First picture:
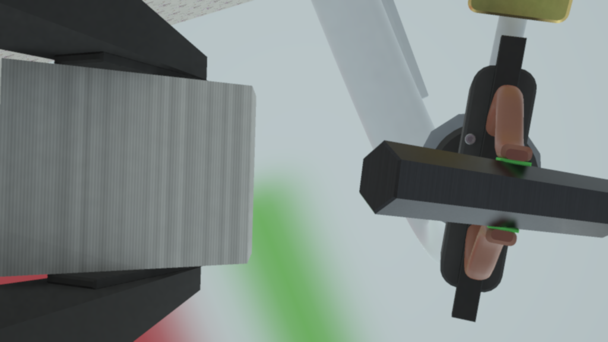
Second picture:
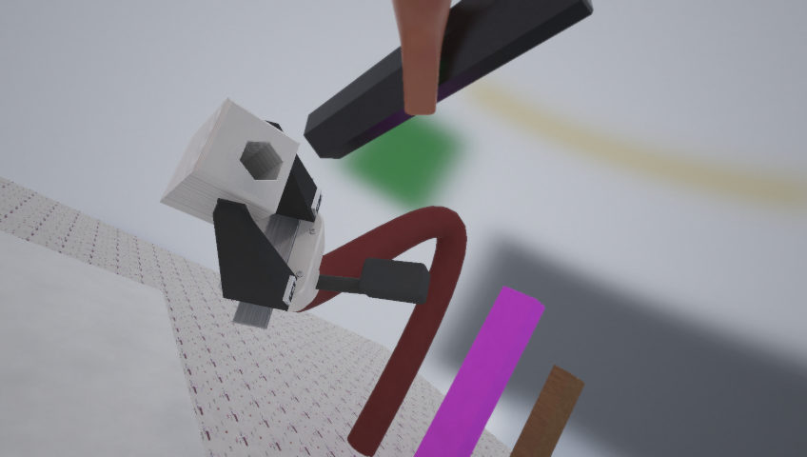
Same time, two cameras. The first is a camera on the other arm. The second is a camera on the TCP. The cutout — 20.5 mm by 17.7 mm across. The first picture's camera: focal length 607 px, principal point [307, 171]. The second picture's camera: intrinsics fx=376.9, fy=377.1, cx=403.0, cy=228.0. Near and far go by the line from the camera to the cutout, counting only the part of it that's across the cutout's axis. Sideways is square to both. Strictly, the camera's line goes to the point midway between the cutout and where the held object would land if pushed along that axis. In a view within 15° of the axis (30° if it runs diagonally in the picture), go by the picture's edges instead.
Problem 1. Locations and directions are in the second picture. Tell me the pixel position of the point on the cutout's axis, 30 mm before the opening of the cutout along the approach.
[296, 137]
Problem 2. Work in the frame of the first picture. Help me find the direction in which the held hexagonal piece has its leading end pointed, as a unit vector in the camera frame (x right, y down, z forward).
[-0.87, -0.12, -0.47]
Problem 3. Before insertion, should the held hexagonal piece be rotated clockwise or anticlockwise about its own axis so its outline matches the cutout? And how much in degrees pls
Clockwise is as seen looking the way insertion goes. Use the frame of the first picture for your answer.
2 deg clockwise
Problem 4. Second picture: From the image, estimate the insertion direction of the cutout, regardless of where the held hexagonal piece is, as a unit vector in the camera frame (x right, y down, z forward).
[-0.70, 0.19, 0.69]
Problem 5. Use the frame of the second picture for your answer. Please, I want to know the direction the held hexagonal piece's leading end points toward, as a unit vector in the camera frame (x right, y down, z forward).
[-0.74, 0.25, 0.62]
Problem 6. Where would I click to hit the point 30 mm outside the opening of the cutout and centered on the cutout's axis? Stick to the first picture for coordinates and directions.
[335, 175]
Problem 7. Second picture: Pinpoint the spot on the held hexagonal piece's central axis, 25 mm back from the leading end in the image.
[367, 109]
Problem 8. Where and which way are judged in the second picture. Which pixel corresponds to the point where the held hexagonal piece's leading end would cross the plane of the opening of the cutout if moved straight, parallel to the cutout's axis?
[276, 167]
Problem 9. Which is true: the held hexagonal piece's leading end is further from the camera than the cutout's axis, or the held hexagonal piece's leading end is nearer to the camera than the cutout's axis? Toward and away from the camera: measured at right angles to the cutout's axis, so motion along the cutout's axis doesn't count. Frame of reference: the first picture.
Nearer
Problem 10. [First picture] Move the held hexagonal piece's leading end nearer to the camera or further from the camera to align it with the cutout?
Further
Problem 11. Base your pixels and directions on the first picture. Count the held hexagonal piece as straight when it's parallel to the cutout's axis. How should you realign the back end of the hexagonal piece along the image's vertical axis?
Tilt it up
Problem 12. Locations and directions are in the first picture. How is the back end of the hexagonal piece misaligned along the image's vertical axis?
Tilted down
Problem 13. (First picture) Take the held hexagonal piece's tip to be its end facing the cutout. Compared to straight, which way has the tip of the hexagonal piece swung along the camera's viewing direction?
Away from the camera
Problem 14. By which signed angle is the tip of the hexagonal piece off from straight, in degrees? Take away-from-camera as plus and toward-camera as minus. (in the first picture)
+2°
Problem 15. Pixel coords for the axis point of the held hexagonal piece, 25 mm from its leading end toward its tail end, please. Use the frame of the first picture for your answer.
[448, 186]
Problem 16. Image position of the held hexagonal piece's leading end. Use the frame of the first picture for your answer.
[377, 176]
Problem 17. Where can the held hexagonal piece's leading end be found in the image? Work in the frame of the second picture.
[323, 138]
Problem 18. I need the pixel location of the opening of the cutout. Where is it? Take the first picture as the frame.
[232, 171]
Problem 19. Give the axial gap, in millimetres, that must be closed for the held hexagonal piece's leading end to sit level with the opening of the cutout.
39.2 mm
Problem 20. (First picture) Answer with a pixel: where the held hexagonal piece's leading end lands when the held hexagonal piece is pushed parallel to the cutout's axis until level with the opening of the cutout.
[244, 172]
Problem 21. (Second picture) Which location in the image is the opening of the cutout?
[262, 160]
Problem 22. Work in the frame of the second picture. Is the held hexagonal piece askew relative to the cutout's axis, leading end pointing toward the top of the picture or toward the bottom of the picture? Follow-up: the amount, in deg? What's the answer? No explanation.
0 deg
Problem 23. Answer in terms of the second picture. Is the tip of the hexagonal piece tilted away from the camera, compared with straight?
No
